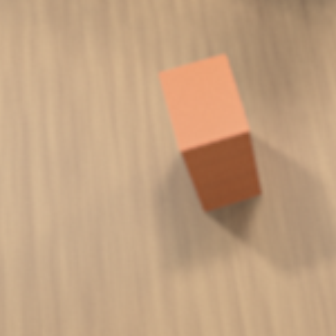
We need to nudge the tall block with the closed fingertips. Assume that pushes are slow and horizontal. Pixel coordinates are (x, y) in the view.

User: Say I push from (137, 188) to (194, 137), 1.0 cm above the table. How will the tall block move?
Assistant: It slides, and turns clockwise by about 25° (seen from above).
